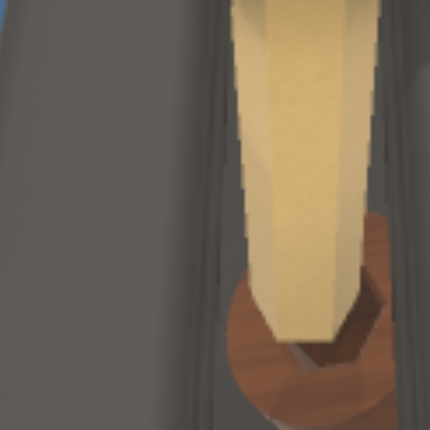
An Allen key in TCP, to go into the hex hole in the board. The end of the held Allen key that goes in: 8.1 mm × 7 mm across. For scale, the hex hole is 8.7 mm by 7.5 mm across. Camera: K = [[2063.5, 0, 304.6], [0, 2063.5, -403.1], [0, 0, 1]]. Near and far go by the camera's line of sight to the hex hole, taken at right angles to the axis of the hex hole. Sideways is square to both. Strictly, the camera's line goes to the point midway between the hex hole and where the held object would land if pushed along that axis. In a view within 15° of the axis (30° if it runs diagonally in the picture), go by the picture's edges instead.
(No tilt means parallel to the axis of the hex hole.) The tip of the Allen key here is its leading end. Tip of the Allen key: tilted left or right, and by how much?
Left by 12°

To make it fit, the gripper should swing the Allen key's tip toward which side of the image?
Right

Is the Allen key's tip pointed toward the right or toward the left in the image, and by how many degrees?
Toward the left, 12°

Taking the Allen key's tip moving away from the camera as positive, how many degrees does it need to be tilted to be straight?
-23°

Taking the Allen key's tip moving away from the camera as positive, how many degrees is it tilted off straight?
23°

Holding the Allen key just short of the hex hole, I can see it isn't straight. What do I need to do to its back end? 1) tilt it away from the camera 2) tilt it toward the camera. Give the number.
1
